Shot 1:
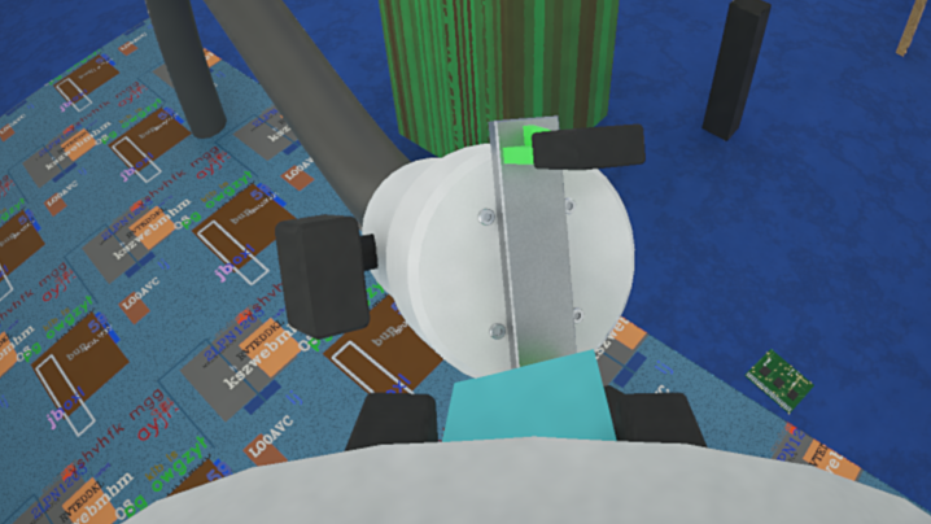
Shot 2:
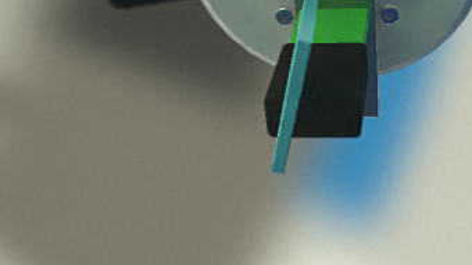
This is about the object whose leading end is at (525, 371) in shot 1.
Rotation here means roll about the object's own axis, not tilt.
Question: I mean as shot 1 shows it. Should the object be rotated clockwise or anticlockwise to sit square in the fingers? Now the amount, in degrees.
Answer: clockwise, 15.1°

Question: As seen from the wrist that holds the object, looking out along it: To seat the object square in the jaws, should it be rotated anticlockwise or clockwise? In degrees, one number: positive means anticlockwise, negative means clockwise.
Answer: -15.1

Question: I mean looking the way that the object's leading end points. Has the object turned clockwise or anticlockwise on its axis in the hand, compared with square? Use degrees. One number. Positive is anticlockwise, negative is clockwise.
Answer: 15.1

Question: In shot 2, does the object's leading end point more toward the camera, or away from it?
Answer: toward

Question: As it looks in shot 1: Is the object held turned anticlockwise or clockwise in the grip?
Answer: anticlockwise
